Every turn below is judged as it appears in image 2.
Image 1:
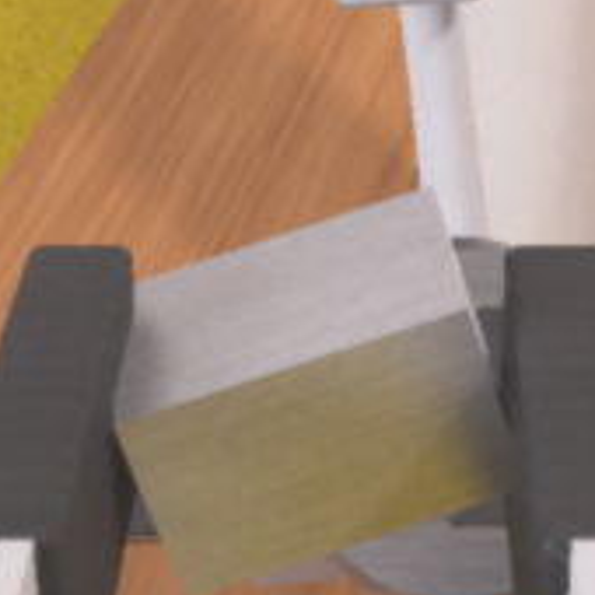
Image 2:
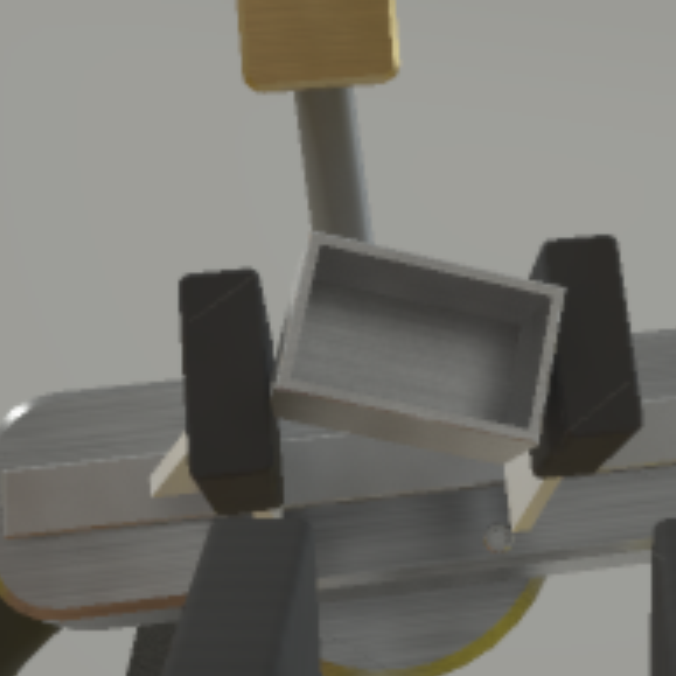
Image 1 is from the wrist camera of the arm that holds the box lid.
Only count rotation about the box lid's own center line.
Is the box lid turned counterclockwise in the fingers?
no
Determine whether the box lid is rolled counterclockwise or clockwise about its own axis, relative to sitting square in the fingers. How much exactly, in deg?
clockwise, 17.1°
